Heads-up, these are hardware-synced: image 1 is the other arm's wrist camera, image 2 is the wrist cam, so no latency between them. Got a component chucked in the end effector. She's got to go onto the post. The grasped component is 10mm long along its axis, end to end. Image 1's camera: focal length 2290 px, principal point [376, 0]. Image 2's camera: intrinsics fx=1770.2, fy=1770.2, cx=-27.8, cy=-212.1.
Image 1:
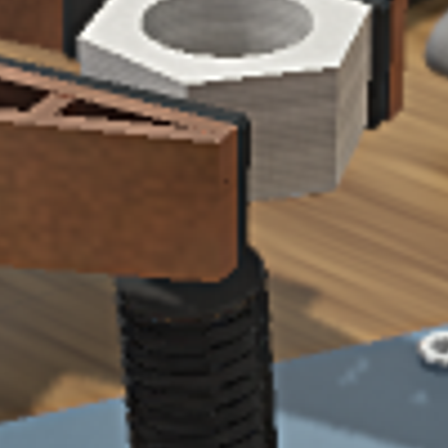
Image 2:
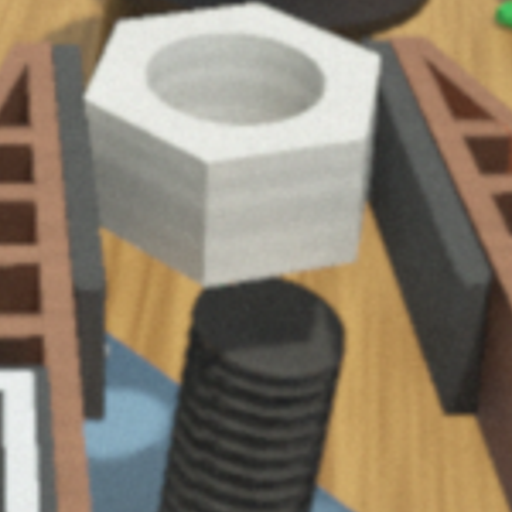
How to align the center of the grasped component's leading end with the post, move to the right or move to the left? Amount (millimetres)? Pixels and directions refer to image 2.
Right, 4 mm
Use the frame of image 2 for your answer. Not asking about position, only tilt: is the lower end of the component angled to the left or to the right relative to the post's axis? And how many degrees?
Right, 6 deg
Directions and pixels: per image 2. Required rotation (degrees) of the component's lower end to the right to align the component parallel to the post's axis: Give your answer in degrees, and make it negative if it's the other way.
-6
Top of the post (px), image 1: [189, 269]
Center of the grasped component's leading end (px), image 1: [227, 144]
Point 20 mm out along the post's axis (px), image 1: [171, 42]
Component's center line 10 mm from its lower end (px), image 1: [227, 23]
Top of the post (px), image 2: [270, 318]
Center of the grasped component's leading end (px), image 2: [229, 198]
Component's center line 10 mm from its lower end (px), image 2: [234, 79]
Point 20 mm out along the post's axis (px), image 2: [314, 87]
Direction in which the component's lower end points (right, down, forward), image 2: [0.02, 0.93, 0.37]
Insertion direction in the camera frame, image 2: [-0.09, 0.92, 0.37]
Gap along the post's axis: 9 mm
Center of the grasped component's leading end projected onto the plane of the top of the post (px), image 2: [211, 300]
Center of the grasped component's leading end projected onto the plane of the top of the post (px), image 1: [234, 245]
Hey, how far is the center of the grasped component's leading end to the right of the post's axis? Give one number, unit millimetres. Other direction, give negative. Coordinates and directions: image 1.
4
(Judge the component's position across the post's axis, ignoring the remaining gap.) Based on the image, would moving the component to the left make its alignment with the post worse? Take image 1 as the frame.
No
